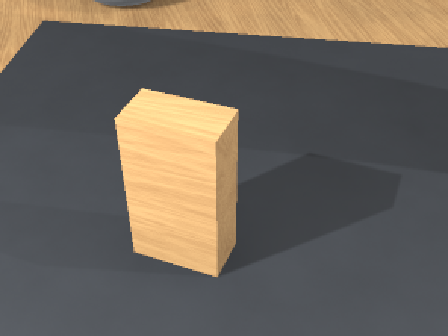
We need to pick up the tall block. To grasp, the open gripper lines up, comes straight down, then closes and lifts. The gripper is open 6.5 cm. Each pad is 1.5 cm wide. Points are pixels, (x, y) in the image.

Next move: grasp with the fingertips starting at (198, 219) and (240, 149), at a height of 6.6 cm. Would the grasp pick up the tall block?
Yes.
